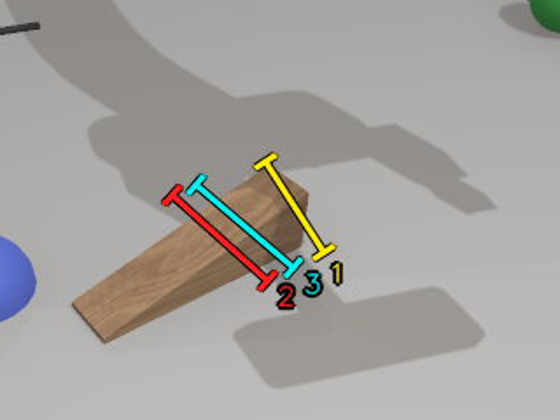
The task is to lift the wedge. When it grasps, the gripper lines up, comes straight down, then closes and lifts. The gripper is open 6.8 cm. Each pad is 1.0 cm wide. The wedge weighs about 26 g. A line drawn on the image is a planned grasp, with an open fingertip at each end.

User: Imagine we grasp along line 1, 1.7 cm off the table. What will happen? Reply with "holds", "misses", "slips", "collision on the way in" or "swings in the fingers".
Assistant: slips
